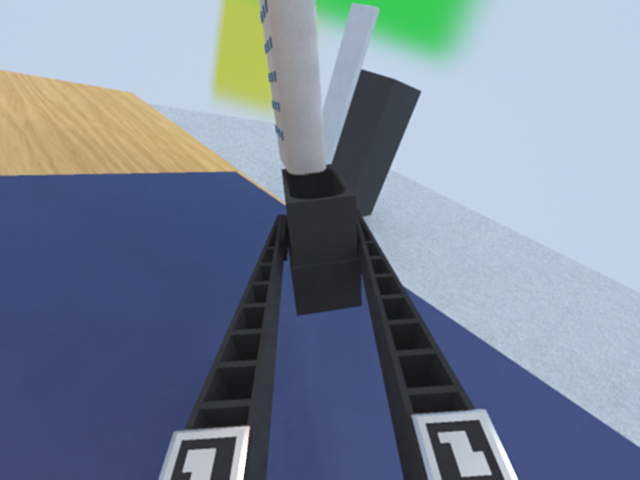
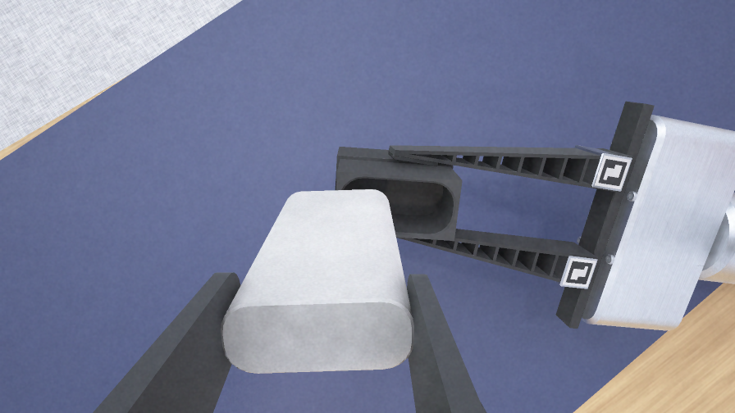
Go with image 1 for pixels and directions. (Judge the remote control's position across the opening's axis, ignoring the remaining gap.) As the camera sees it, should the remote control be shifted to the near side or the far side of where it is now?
the near side

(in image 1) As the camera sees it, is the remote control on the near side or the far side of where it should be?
the far side

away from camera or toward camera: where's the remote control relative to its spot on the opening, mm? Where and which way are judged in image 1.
away from camera, 25 mm

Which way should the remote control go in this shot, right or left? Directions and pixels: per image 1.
It should go right.
